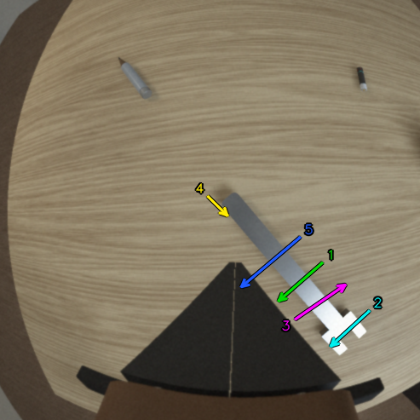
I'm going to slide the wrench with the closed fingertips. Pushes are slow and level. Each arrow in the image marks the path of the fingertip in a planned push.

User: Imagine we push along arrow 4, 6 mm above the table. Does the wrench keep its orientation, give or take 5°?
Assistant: Yes.
